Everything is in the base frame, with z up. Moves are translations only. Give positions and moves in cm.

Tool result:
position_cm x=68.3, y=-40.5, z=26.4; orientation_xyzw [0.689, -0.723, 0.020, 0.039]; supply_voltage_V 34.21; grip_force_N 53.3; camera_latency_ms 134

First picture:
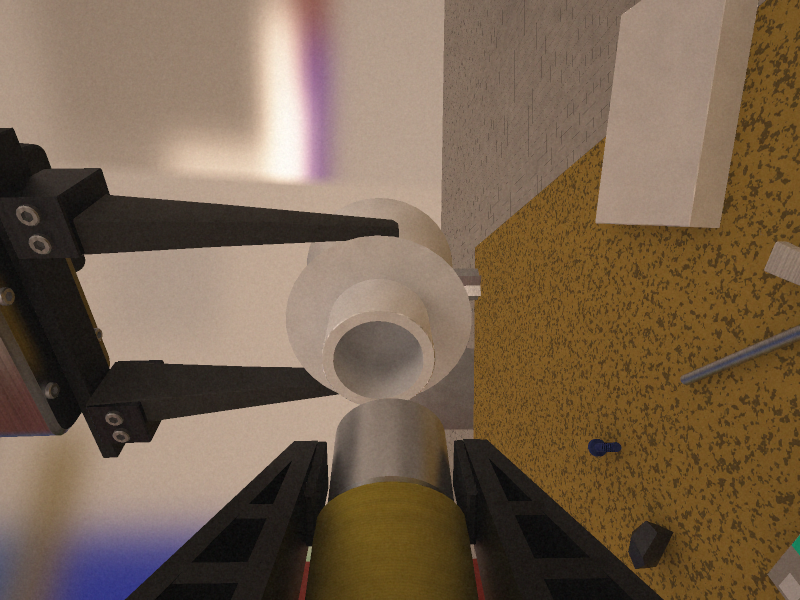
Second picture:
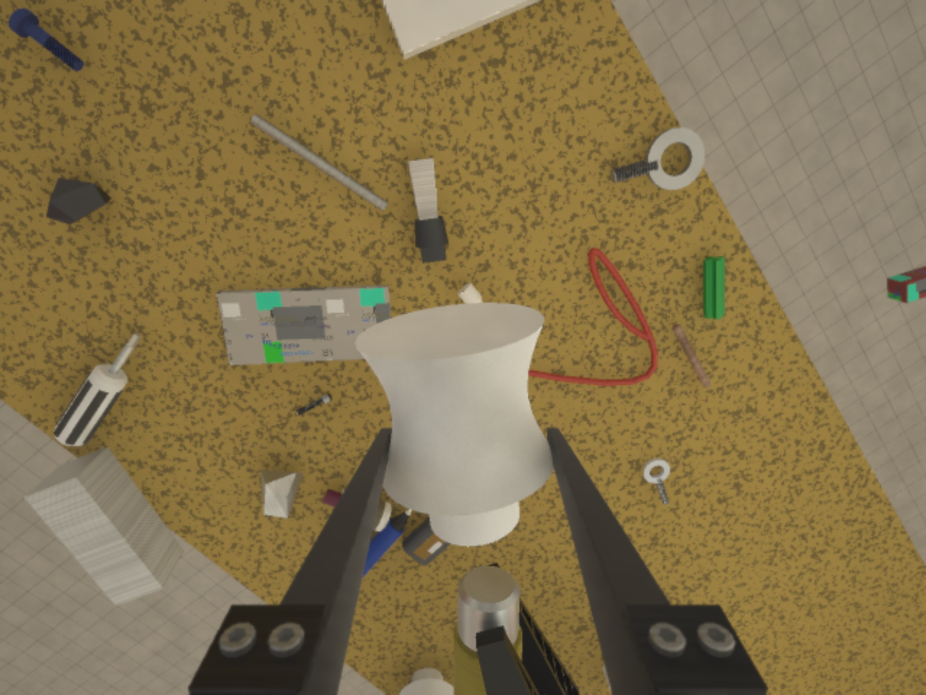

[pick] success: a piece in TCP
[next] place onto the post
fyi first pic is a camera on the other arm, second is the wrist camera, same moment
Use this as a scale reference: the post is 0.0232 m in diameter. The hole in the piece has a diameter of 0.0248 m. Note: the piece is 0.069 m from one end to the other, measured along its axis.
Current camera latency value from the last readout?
134 ms
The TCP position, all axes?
x=68.3, y=-40.5, z=26.4
